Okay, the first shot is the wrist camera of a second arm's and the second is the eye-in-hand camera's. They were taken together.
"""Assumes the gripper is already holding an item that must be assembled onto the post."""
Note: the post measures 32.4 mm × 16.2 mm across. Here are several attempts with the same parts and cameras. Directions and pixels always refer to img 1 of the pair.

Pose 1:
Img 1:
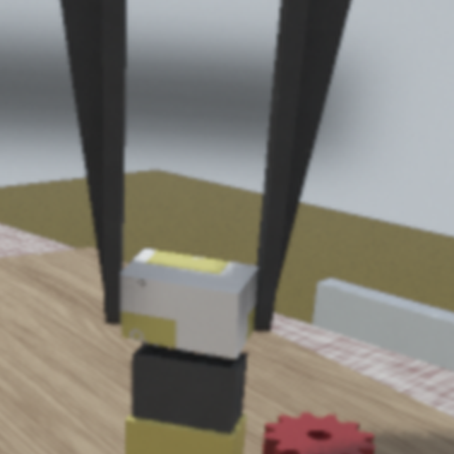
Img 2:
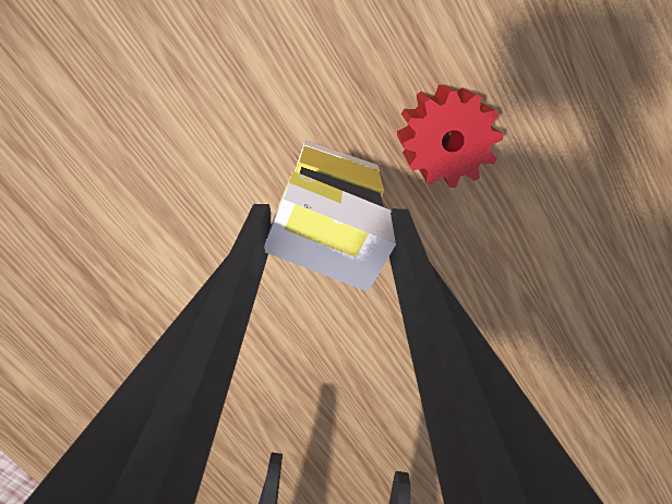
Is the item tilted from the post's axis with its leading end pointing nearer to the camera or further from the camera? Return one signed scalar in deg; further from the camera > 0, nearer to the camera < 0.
8
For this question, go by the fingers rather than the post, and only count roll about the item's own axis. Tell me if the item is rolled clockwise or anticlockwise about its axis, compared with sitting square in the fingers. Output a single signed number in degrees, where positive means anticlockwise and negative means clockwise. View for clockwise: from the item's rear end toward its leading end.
-21
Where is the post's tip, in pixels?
x=190, y=353

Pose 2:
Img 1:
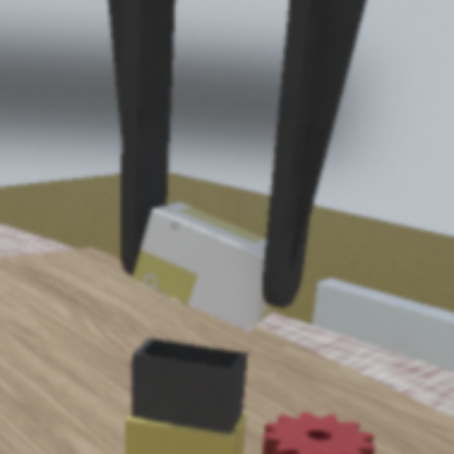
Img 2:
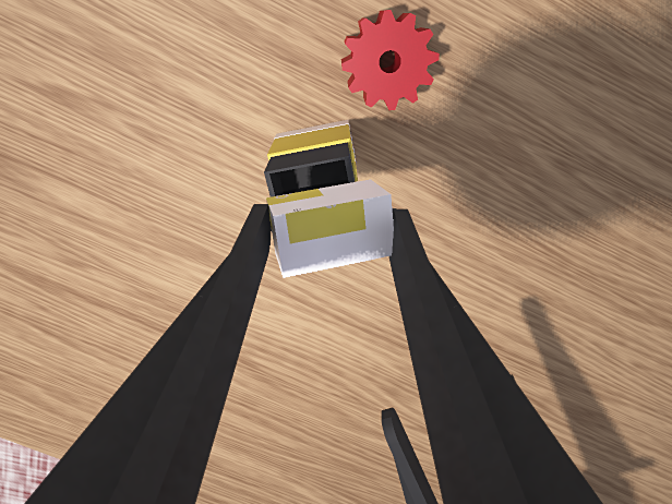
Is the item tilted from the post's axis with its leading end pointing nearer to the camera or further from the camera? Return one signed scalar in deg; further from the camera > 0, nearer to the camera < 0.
2
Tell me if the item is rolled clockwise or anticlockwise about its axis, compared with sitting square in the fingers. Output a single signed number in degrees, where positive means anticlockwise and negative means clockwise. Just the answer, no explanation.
9
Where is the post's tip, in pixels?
x=190, y=353

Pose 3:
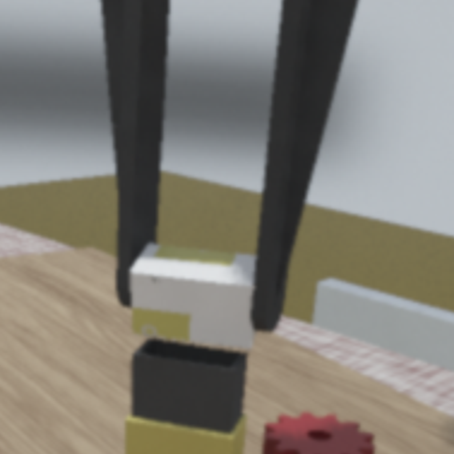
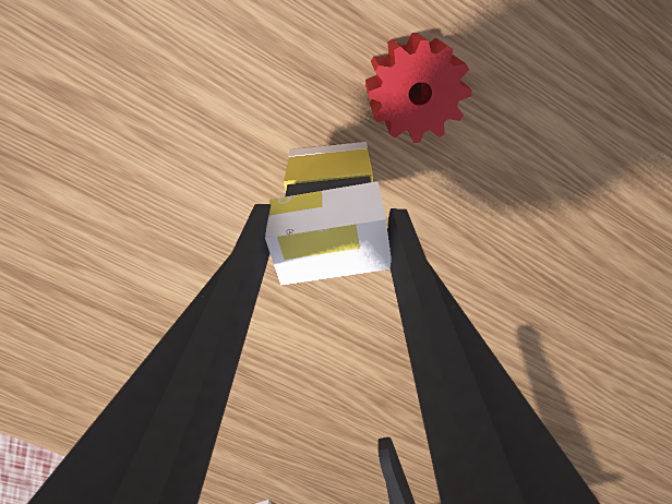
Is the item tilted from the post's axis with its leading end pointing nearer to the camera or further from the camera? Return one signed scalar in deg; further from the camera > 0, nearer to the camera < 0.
10
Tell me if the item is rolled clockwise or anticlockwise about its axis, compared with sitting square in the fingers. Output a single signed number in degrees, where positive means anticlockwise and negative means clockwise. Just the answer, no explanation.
12
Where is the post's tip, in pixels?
x=190, y=353

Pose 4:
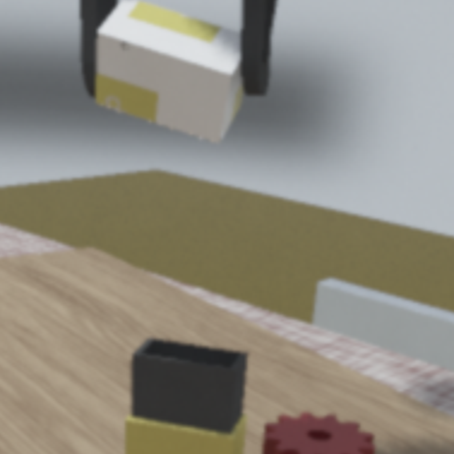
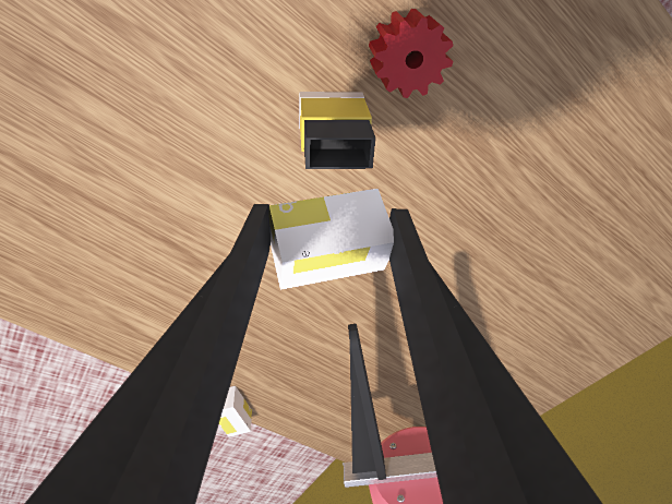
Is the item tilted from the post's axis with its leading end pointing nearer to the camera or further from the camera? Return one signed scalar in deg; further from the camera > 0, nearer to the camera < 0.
27
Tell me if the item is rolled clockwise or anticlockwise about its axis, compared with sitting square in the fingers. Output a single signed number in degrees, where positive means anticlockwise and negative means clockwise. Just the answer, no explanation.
-6
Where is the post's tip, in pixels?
x=190, y=353

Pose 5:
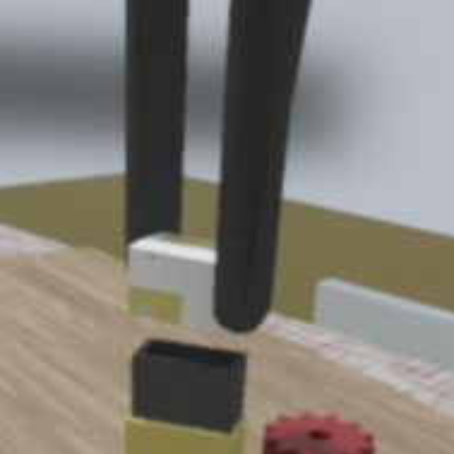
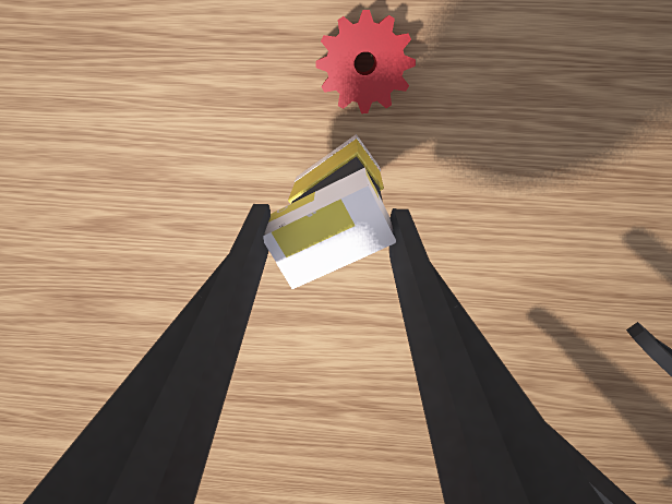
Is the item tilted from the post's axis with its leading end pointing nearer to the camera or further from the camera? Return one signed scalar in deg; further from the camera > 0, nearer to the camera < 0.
1
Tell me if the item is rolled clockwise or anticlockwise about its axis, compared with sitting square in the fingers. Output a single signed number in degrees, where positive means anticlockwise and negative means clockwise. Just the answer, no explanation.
29
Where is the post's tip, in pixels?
x=190, y=353

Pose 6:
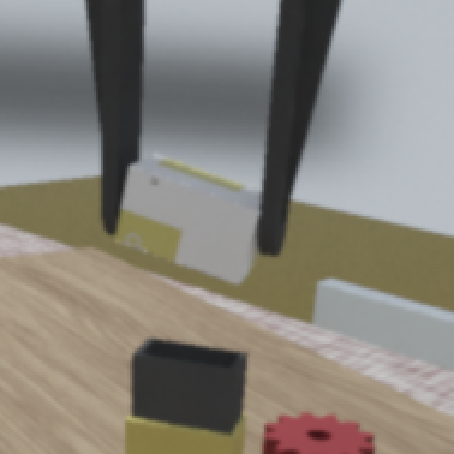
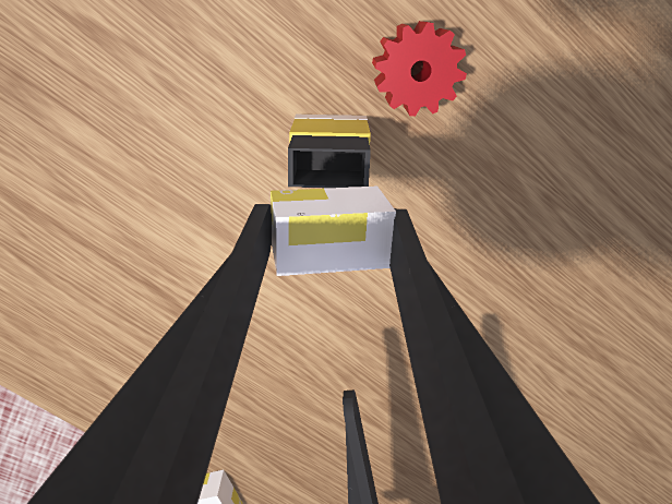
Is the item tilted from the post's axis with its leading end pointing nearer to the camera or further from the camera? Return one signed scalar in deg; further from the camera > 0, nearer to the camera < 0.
5
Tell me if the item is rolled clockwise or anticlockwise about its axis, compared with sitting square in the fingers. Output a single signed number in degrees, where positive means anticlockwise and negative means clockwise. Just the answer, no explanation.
0
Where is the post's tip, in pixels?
x=190, y=353
